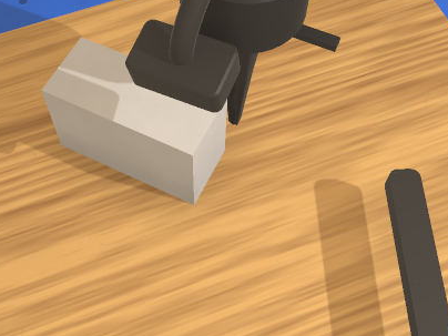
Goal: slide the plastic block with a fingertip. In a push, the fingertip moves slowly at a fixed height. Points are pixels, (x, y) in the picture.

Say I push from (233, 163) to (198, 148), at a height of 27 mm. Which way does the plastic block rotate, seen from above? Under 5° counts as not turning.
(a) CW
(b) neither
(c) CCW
b
